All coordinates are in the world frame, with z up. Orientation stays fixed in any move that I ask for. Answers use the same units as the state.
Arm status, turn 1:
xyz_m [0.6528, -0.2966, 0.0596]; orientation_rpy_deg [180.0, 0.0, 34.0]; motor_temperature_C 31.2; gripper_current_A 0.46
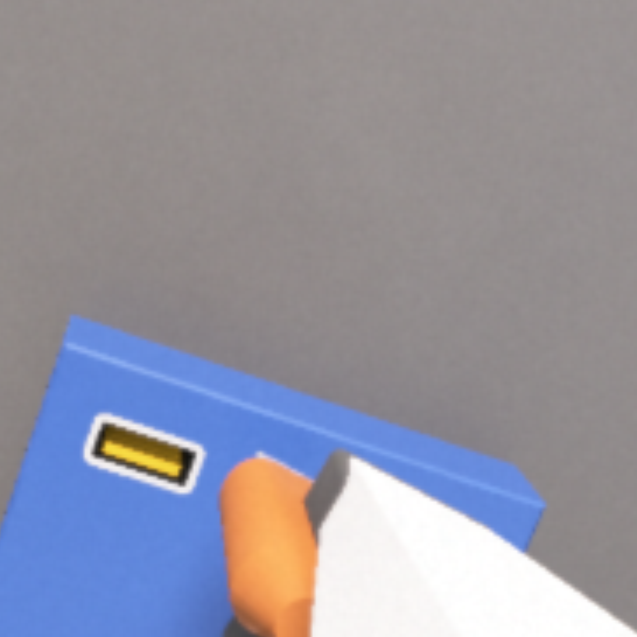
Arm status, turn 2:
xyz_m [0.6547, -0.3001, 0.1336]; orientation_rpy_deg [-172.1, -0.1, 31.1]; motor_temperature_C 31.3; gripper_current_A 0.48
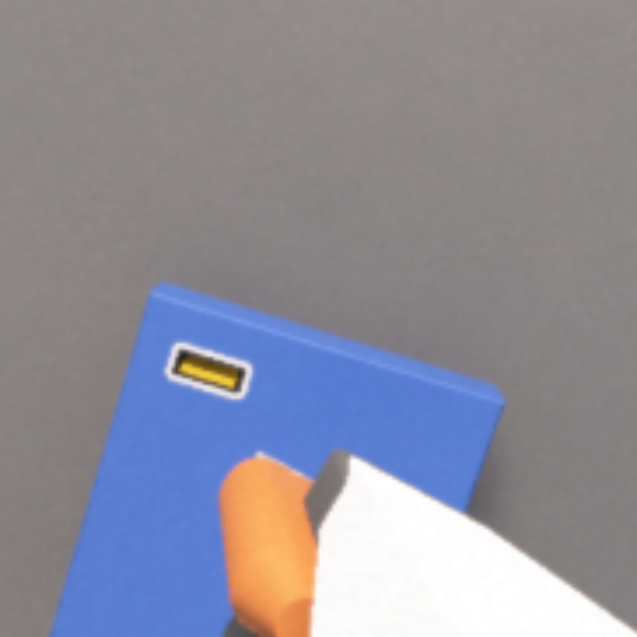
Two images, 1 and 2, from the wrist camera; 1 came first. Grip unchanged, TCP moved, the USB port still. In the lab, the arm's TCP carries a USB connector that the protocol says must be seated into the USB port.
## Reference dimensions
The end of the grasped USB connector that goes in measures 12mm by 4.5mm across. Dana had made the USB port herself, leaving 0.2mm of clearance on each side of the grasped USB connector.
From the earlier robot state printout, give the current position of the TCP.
[0.6547, -0.3001, 0.1336]
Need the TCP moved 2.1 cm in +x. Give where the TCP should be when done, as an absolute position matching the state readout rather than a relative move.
[0.6757, -0.3001, 0.1336]
